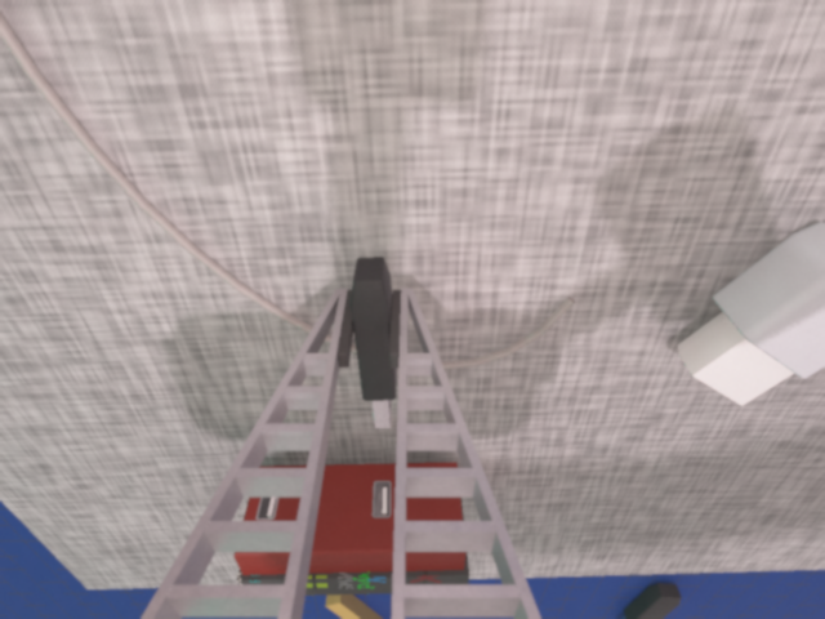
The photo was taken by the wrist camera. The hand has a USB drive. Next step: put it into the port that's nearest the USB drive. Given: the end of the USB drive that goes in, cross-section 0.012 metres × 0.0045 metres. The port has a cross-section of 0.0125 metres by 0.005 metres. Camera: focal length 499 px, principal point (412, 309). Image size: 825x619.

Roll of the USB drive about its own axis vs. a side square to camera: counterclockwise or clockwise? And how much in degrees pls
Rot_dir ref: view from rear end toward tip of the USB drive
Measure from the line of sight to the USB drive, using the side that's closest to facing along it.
clockwise, 7°

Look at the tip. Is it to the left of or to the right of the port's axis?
right

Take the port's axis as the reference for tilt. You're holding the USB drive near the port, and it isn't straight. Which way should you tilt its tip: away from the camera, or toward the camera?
away

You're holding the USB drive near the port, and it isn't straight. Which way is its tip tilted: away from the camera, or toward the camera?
toward

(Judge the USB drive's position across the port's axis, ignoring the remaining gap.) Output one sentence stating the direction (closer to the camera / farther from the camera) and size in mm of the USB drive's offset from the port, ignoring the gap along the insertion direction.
The USB drive is 2 mm farther from the camera.
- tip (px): (383, 412)
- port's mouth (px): (382, 498)
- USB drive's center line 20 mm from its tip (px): (378, 361)
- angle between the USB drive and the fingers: 94°
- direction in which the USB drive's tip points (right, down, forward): [0.04, 0.81, 0.58]
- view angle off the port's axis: 31°
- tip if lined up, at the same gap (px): (375, 418)
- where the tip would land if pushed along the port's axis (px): (389, 493)
